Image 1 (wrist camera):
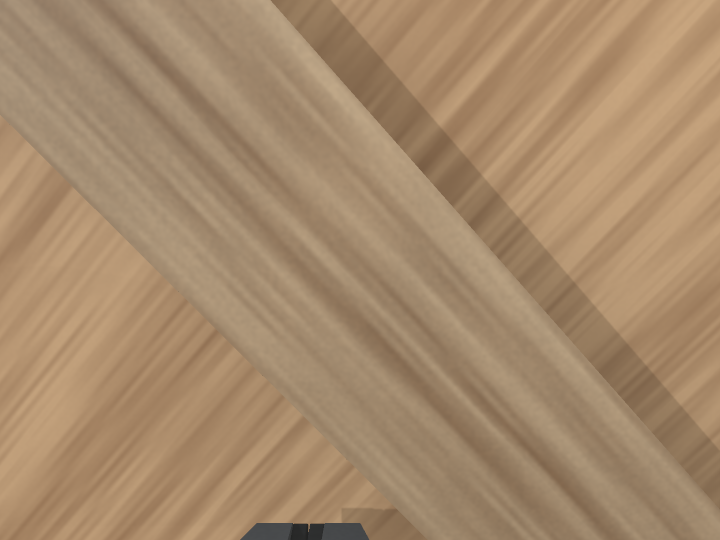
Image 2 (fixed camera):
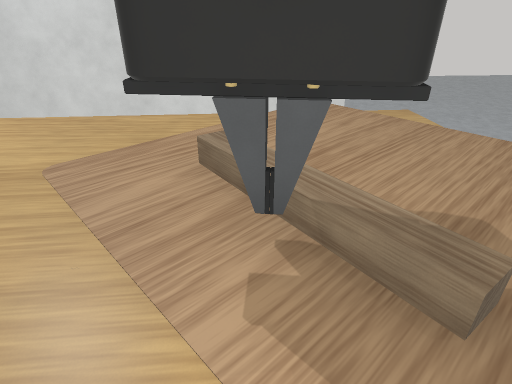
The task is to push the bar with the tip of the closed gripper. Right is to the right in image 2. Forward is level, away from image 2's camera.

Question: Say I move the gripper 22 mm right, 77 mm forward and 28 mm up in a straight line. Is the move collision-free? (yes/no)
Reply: no
